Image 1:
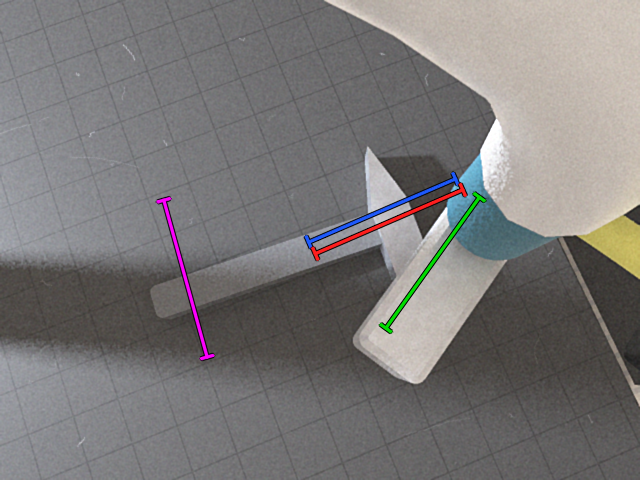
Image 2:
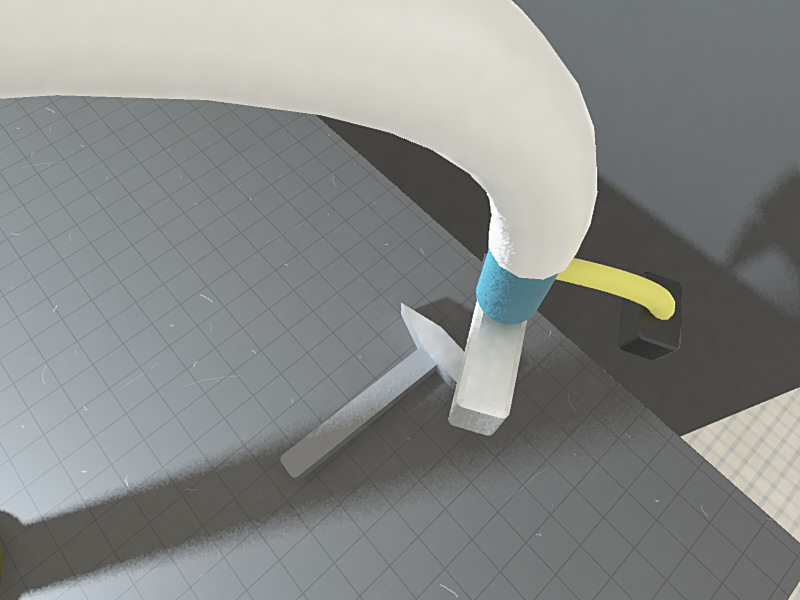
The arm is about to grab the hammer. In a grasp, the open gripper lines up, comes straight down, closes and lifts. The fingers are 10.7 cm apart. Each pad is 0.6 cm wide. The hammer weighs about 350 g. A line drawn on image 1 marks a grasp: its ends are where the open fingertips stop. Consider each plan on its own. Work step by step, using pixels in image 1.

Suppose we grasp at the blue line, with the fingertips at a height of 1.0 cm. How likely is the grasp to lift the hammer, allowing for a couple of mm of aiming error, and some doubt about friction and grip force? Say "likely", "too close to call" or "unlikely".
Open fingertips: (308, 242) and (455, 178)
Way in: a finger hits the hammer at (309, 244).
Answer: unlikely

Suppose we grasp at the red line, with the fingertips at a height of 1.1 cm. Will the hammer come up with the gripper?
Open fingertips: (315, 253) and (462, 189)
Way in: a finger hits the hammer at (316, 256).
Answer: No
